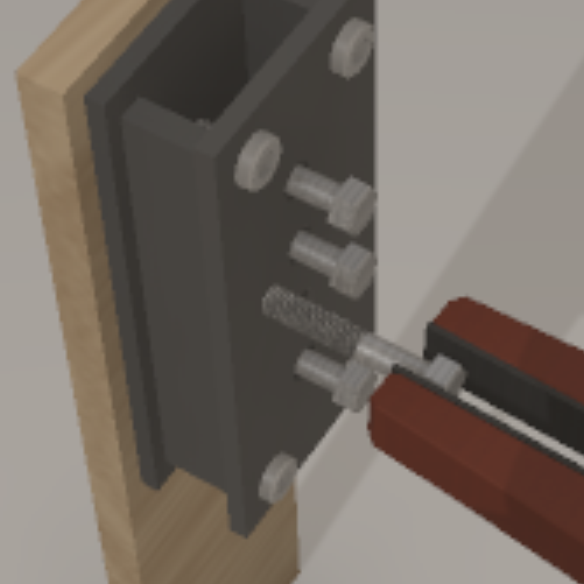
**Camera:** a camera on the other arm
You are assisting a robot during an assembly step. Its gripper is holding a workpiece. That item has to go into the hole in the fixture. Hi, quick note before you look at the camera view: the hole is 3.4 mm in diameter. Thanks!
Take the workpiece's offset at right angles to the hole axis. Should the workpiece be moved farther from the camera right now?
Yes
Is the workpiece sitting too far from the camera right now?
No
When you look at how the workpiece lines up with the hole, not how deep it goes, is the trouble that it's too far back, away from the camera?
No
